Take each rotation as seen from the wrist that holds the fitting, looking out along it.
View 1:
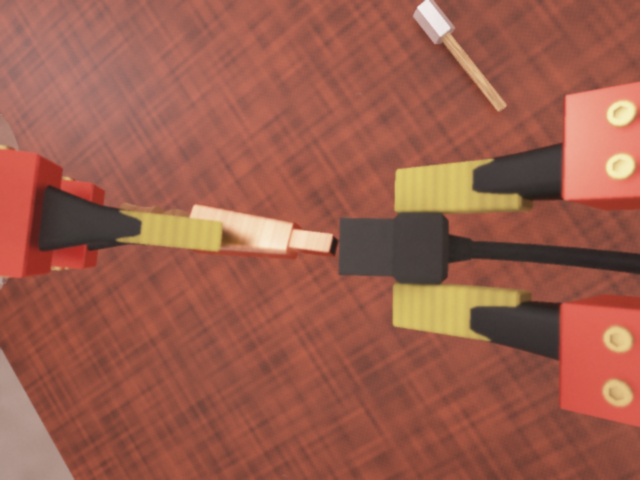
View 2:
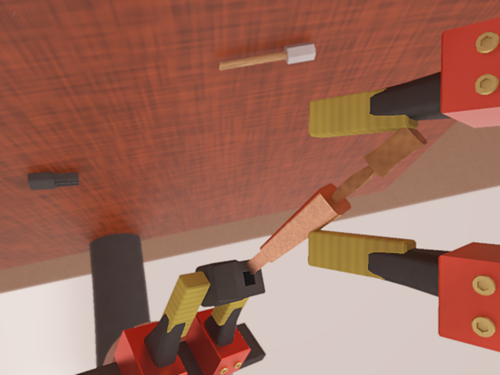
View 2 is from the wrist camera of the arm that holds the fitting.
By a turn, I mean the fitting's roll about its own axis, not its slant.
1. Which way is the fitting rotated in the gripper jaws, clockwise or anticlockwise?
Anticlockwise

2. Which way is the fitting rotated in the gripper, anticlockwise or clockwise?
Anticlockwise
